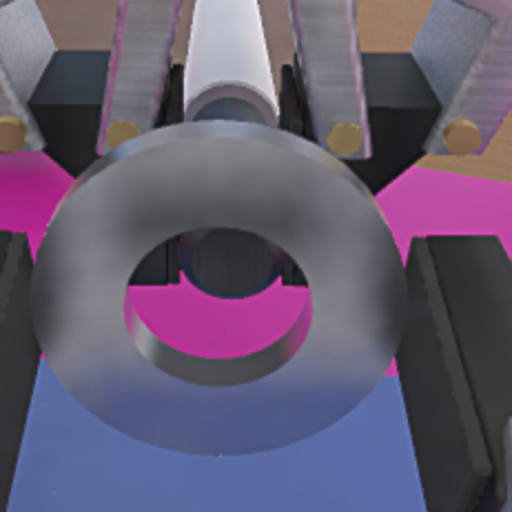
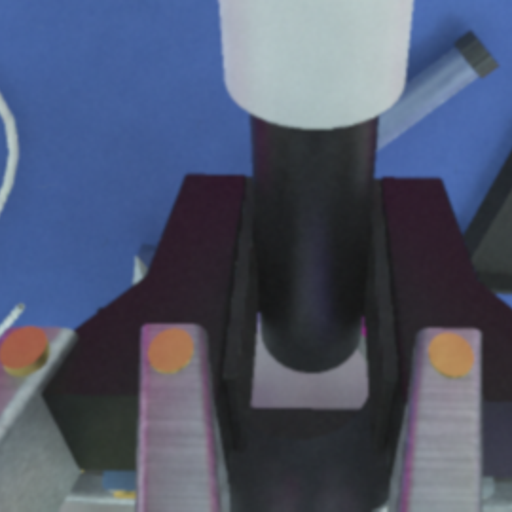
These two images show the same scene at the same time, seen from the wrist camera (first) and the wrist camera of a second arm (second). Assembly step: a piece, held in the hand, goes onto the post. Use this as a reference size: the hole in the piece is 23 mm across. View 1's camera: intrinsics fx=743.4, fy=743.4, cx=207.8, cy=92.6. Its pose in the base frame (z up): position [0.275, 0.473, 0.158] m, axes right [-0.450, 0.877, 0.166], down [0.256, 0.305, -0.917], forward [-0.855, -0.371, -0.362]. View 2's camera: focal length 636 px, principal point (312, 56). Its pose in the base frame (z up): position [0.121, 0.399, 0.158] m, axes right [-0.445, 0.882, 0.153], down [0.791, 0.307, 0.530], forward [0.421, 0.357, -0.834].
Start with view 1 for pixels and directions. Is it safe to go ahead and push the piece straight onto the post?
Yes. It's lined up and straight, so push it straight on.
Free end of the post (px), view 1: (232, 261)
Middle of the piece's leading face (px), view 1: (218, 284)
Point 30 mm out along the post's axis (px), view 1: (236, 432)
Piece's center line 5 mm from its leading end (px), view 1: (217, 308)
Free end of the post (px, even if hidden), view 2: (311, 334)
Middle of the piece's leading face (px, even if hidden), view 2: (298, 363)
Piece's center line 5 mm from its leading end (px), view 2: (298, 382)
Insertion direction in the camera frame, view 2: [0.01, -0.86, -0.52]
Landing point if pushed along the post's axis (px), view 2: (298, 337)
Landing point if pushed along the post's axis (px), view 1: (218, 257)
